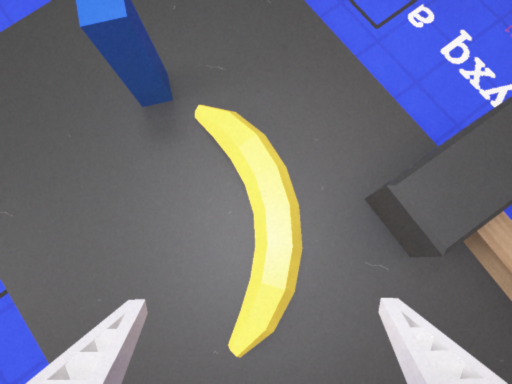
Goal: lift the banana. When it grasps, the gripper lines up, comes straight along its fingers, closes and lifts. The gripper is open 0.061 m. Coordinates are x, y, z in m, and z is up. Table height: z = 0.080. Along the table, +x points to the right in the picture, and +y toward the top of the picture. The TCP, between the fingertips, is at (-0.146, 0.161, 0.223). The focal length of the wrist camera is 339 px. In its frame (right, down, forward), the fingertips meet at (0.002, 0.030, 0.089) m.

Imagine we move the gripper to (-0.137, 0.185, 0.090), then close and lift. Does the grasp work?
Yes.
